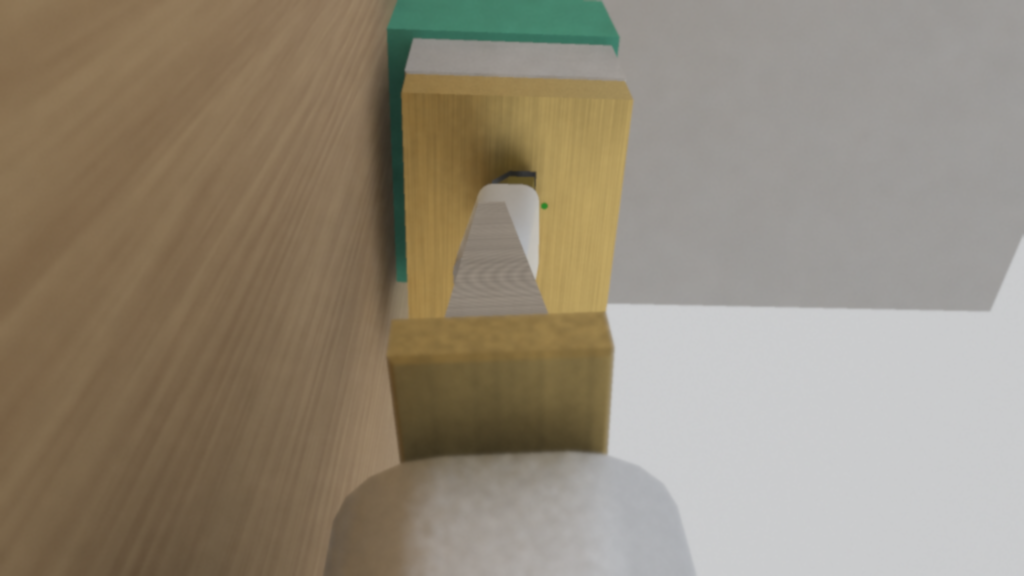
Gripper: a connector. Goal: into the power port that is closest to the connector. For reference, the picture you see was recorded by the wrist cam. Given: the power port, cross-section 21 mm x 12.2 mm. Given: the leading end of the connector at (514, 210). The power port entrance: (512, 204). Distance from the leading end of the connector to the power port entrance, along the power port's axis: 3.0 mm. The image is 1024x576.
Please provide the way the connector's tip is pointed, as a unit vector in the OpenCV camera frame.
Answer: [0.11, -0.50, 0.86]
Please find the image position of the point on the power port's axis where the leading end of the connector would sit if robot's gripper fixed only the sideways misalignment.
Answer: (513, 209)
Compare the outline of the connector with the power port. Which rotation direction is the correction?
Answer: Clockwise
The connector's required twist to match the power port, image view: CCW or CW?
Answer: CW
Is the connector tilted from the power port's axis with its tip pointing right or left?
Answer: Right
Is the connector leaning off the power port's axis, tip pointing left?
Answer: No
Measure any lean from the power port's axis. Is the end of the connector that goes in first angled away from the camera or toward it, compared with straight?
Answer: away
